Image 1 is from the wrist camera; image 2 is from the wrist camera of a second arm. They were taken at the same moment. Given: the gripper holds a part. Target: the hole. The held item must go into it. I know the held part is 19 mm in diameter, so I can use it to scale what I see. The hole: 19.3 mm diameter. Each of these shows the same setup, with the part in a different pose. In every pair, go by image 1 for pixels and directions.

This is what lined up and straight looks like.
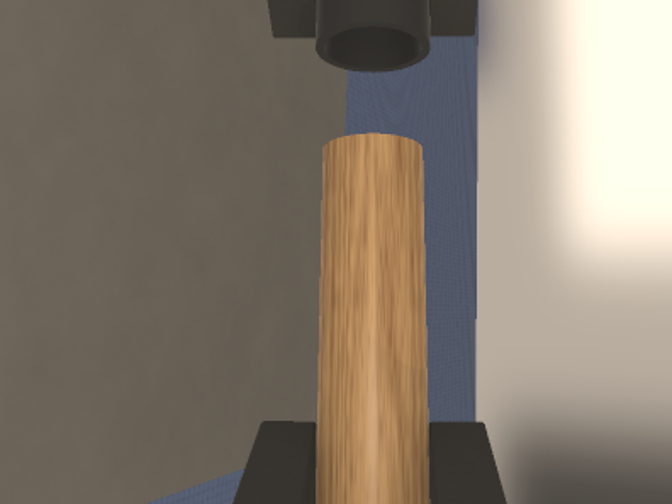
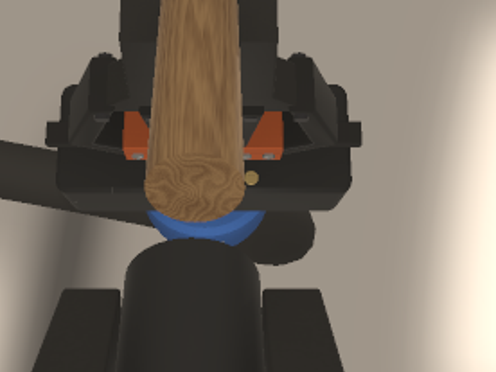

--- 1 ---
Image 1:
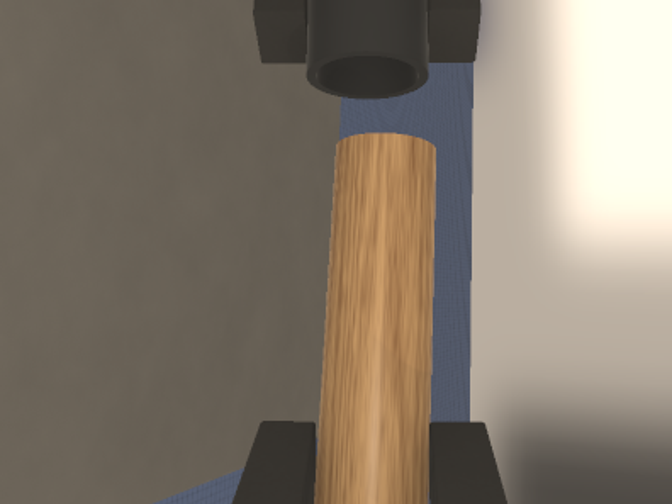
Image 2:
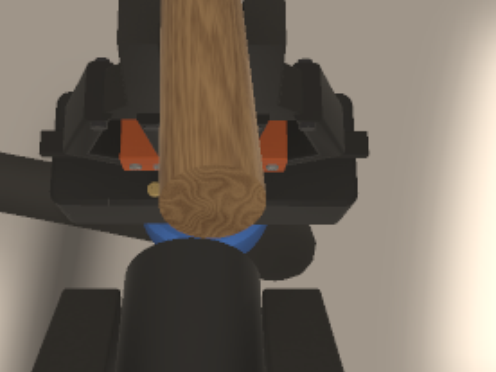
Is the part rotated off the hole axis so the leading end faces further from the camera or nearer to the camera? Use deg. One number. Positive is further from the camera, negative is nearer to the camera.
-0.1
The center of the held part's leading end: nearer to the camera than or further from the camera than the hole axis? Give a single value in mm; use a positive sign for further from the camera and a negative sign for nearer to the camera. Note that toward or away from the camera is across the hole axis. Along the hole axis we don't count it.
+6
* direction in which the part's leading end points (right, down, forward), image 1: [0.05, -0.95, 0.31]

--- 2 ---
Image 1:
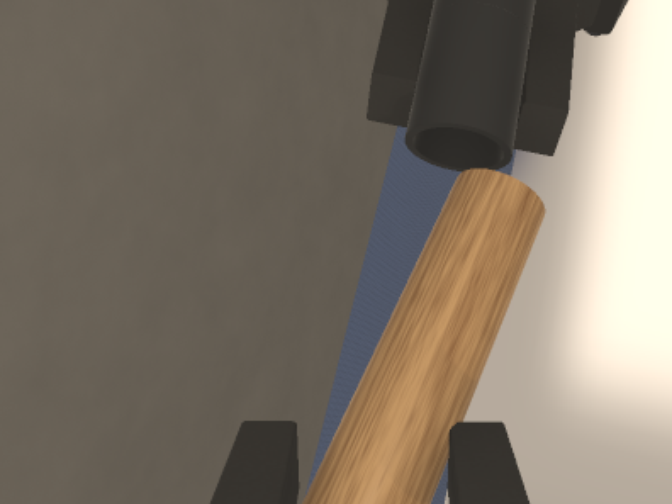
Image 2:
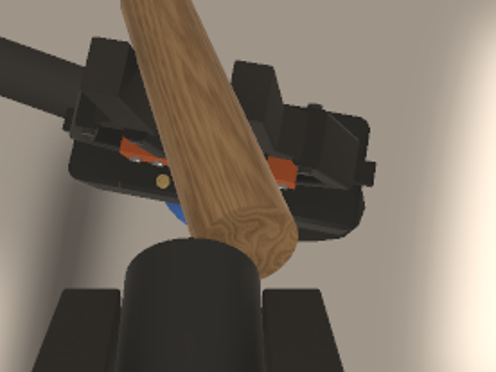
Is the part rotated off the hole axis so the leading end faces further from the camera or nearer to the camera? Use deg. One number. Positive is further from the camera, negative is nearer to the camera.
+7.8
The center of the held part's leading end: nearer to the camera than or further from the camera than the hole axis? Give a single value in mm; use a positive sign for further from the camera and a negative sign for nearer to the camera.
-3
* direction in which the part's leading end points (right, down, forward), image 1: [0.43, -0.76, 0.49]
